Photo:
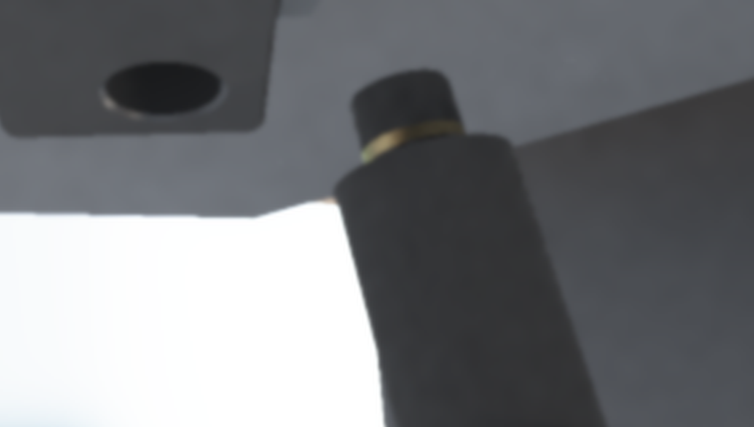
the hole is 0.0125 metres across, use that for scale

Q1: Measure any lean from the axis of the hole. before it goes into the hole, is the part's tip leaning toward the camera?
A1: yes
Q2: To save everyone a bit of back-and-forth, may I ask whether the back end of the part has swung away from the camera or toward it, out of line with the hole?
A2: Away
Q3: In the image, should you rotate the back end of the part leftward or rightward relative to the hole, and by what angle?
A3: Leftward, 9°
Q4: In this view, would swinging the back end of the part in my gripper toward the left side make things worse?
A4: No
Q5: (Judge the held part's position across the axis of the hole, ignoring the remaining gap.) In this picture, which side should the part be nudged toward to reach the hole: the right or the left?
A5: It should be nudged toward the left.
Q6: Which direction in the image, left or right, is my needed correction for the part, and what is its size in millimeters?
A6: Left, 25.0 mm
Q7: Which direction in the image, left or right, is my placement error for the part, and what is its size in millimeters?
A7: Right, 25.0 mm
